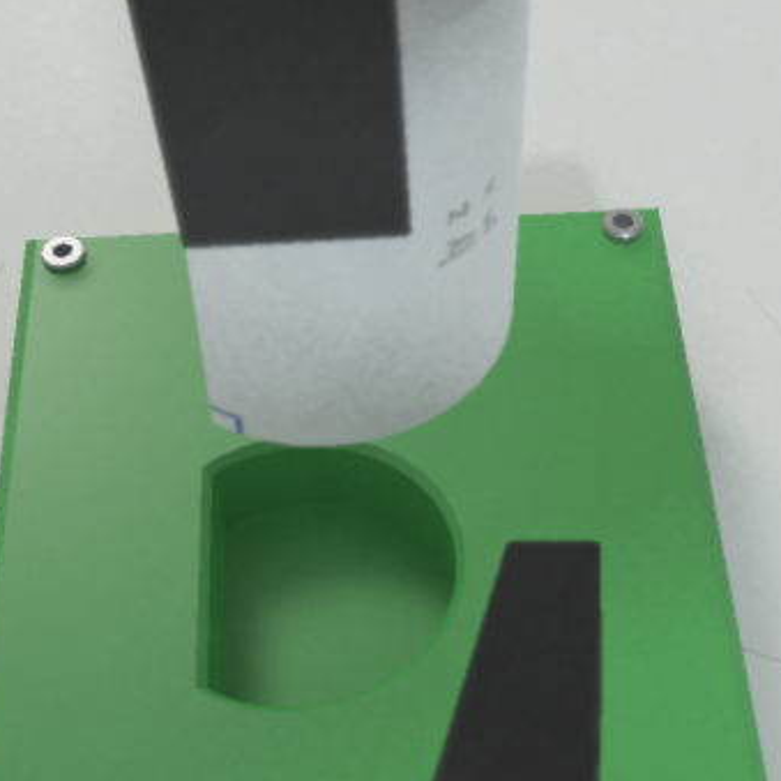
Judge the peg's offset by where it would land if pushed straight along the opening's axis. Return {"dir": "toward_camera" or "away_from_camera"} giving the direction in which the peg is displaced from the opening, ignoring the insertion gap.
{"dir": "toward_camera"}

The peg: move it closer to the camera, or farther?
Farther

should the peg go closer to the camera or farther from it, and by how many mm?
farther from the camera, 2.3 mm

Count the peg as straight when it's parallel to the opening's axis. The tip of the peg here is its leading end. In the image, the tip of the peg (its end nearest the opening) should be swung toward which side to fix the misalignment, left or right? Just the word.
right

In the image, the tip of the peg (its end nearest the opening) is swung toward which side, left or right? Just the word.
left

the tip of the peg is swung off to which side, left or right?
left

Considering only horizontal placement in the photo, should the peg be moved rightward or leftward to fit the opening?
It should be moved leftward.

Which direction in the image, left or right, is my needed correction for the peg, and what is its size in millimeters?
Left, 6.1 mm
